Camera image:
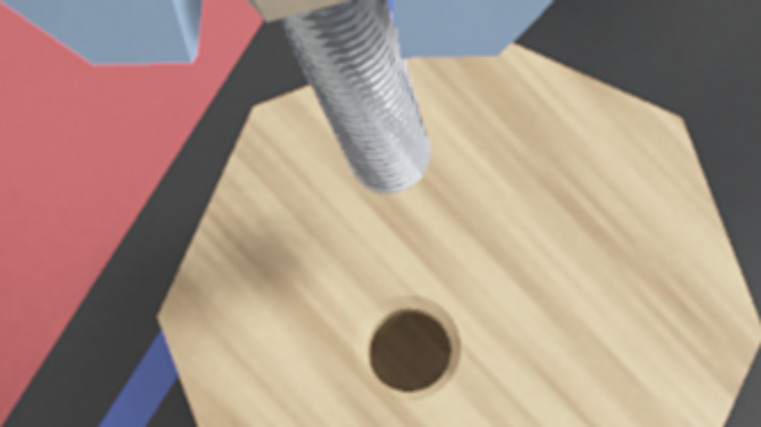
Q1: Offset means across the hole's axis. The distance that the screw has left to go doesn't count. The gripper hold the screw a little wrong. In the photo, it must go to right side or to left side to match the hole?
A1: Left side
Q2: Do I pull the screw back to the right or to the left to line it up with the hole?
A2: left
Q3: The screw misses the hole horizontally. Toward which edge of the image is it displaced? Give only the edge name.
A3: right
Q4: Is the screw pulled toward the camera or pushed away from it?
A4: pushed
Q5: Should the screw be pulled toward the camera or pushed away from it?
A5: pulled
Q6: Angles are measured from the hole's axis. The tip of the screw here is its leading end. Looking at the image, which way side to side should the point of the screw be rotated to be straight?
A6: Left
